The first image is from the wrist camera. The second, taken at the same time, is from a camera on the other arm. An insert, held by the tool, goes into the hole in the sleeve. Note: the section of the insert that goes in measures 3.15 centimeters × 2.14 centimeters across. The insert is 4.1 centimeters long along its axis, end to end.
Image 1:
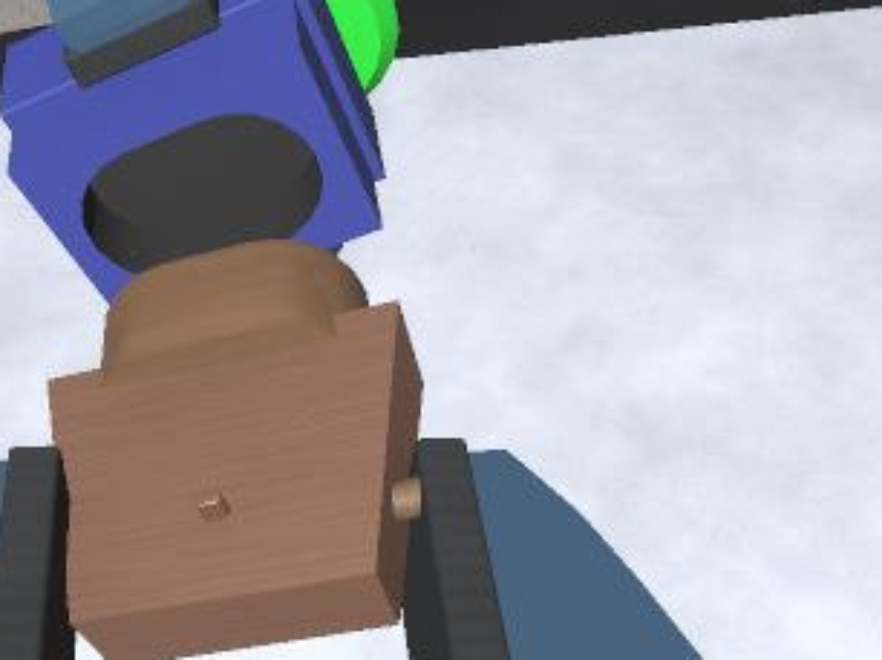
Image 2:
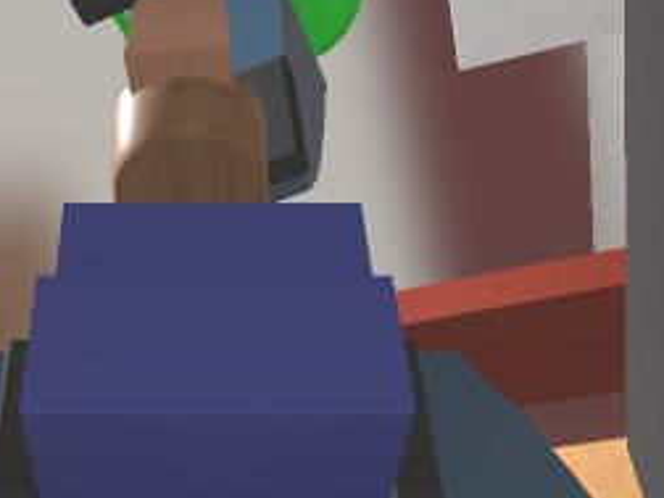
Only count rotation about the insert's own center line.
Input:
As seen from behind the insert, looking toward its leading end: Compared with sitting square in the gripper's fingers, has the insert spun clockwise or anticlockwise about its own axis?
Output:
Anticlockwise

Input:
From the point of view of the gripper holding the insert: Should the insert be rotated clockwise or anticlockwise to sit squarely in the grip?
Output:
Clockwise

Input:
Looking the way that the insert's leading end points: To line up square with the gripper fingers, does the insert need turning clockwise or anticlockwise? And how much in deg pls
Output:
Clockwise, 19°
